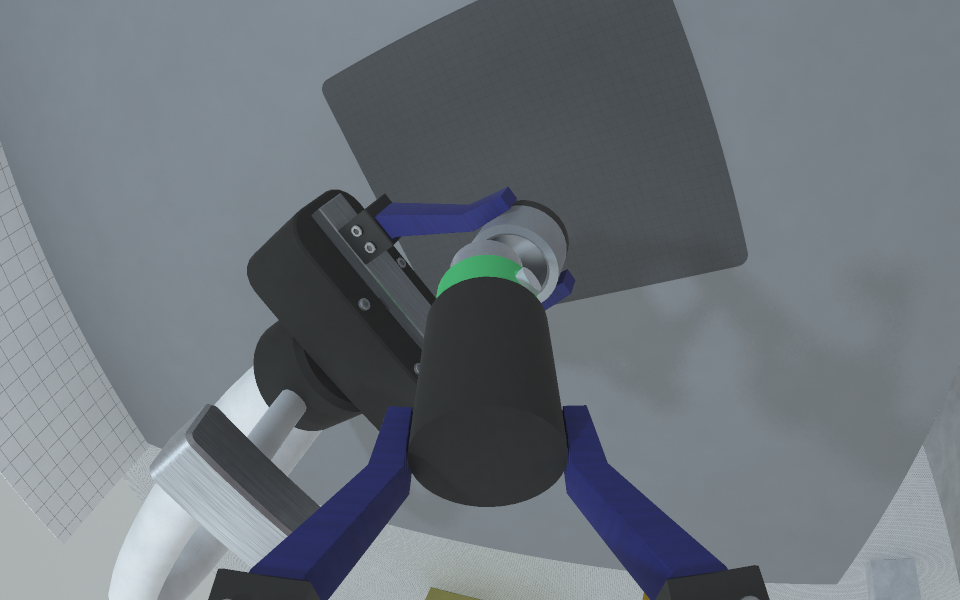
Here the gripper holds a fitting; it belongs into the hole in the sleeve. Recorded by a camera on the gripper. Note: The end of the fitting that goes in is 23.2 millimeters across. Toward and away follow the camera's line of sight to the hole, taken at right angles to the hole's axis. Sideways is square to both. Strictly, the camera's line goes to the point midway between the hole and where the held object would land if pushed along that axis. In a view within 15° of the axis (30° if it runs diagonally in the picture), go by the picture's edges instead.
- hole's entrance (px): (511, 268)
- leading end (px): (486, 270)
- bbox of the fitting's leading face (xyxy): [452, 240, 521, 299]
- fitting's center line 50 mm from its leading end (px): (487, 375)
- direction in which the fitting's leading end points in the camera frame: [0.01, -0.55, 0.83]
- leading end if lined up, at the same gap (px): (503, 283)
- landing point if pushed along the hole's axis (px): (495, 256)
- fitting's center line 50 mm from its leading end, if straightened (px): (428, 366)
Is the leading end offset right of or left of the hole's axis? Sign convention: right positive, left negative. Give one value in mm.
-6.8
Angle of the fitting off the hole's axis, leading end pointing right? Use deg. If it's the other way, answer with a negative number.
-16
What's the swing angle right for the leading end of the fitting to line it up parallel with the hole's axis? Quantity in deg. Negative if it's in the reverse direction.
16
